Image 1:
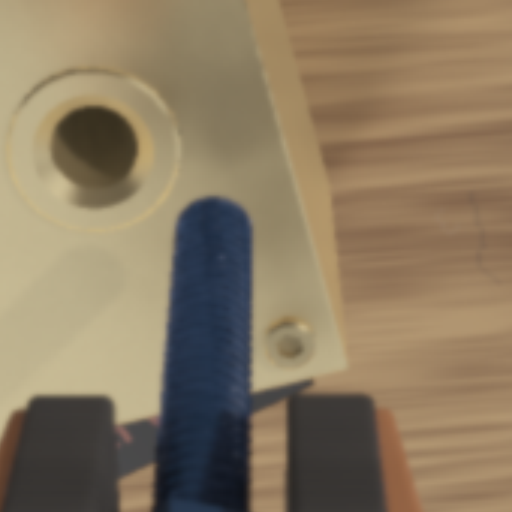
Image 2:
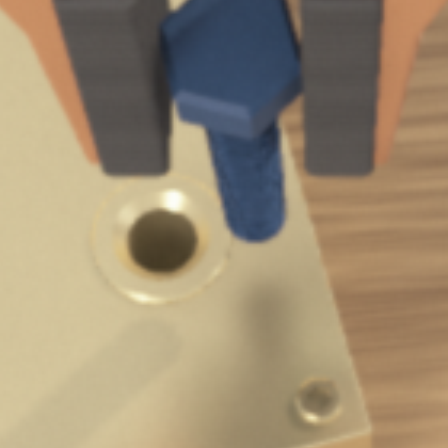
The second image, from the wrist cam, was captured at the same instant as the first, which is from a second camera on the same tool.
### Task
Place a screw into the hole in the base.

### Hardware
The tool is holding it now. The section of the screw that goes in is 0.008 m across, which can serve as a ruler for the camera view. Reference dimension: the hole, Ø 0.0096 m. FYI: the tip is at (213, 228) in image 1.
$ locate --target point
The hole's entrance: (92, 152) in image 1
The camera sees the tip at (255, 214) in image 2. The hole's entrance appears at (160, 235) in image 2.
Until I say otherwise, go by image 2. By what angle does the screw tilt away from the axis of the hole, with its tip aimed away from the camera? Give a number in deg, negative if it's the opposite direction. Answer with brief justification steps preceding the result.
If it were straight, the screw would be seen about 24° from end-on
It's seen about 16° from end-on
Its tail end leans 24 - 16 = 8° closer to the camera, so its tip points farther from the camera
Final answer: 8

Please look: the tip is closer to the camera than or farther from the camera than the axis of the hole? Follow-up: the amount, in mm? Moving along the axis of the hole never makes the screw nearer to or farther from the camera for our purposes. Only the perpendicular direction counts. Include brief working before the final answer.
Image 2: tip at (255, 214), hole at (160, 235)
Image 1: tip at (213, 228), hole at (92, 152)
Let g be the gap along the axis, d the offset away from image 2's camera, and s the offset to the right in image 2
s ≈ 12.4 mm
In image 2 it looks 0.0 mm out along the axis: 0.41 g + 0.91 d - 0.06 s = 0.0
In image 1 it looks 4.1 mm out along the axis: 0.35 g - 0.84 d - 0.42 s = 4.1
Solving: g = 13.7 mm, d = -5.4 mm
Final answer: 5.4 mm closer

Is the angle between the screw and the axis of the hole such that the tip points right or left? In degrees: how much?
1° right
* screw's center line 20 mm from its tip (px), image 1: (208, 342)
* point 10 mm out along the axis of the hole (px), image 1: (83, 185)
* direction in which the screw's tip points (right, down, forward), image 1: [0.00, -0.65, 0.76]
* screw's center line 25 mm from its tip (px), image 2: (246, 151)
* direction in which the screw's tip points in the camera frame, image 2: [0.00, 0.18, 0.98]
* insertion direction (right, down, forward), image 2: [0.00, 0.33, 0.94]
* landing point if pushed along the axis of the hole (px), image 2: (259, 257)
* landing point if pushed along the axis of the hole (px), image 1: (217, 179)

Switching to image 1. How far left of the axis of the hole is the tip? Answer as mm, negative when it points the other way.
-13.5
